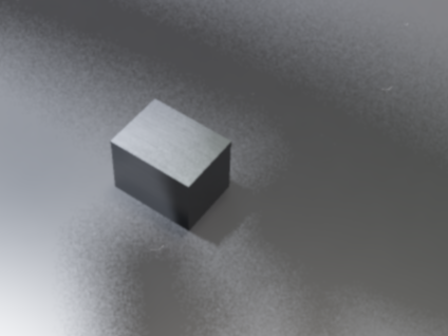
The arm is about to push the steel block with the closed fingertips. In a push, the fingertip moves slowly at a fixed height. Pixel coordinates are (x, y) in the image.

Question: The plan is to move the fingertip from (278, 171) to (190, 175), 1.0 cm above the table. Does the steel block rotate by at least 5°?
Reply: No
